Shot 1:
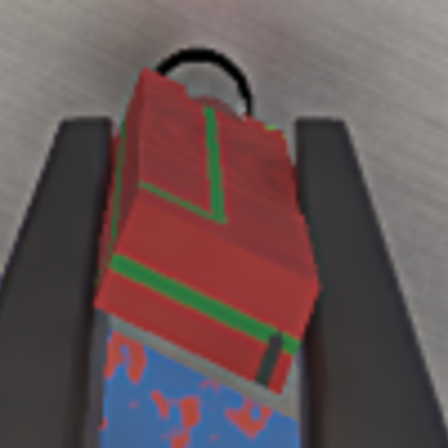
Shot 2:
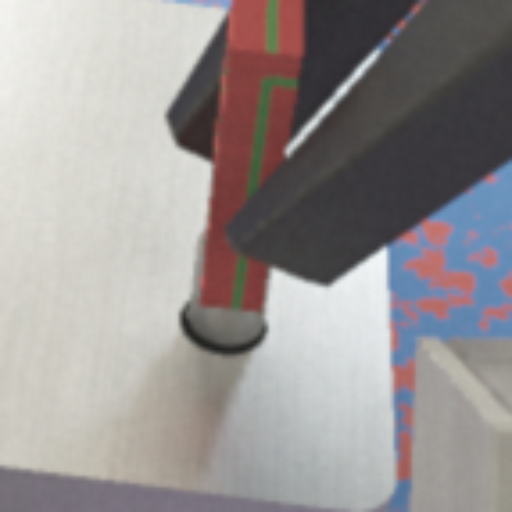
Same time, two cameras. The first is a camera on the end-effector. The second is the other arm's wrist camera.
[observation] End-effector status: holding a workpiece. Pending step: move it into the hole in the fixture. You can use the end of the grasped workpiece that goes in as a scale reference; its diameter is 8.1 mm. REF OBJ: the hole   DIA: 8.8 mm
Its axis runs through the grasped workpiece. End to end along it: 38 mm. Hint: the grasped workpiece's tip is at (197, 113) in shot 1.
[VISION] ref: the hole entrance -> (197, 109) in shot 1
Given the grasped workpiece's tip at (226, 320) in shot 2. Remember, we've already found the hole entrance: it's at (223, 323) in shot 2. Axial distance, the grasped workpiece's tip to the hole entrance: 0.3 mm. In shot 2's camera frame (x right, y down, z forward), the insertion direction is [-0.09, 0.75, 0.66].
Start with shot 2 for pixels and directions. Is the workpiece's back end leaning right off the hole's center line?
no
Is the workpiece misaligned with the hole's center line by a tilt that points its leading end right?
yes
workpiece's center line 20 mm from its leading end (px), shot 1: (201, 194)
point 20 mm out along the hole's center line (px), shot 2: (249, 179)
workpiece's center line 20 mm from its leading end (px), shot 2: (245, 171)
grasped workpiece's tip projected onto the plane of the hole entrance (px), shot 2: (225, 322)
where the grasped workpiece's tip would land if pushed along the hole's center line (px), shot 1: (197, 112)
